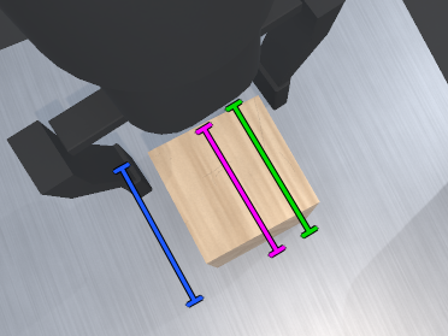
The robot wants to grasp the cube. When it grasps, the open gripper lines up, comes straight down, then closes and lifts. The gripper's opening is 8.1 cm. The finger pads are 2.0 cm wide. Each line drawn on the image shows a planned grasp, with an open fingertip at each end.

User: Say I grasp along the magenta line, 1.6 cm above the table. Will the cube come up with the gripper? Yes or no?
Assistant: Yes
